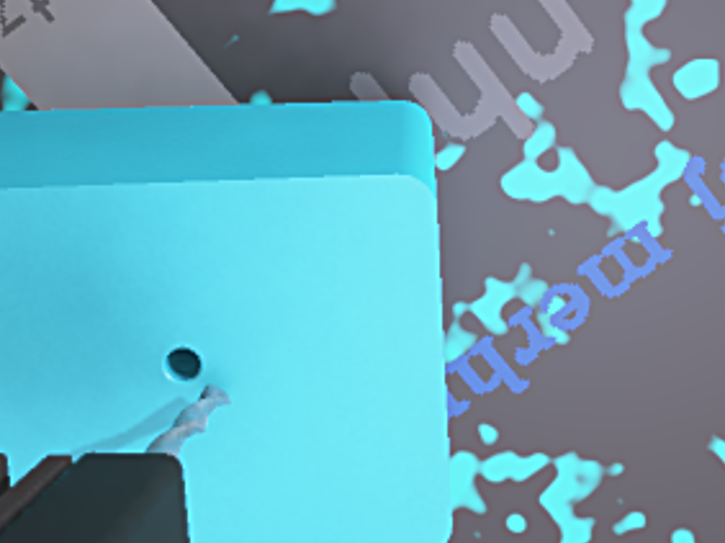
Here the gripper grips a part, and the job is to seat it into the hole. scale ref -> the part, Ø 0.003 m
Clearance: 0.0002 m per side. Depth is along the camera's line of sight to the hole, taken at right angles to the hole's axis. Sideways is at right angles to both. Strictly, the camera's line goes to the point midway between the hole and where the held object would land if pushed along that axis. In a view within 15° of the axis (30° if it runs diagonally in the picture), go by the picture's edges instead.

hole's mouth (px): [182, 365]
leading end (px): [218, 394]
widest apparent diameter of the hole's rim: 36 px
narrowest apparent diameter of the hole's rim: 32 px
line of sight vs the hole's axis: 21 degrees
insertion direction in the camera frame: [-0.19, -0.27, 0.94]
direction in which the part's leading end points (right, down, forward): [0.01, -0.27, 0.96]
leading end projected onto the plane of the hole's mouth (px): [221, 388]
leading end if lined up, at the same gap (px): [179, 371]
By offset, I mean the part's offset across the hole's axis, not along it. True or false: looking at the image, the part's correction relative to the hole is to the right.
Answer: False
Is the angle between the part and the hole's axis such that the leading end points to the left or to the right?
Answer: right
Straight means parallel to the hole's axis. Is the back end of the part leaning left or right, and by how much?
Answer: Left, 11°
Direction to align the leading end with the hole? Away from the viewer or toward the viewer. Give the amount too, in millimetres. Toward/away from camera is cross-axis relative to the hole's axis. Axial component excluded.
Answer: toward, 1 mm
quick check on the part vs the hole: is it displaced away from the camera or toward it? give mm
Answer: away from the camera, 1 mm
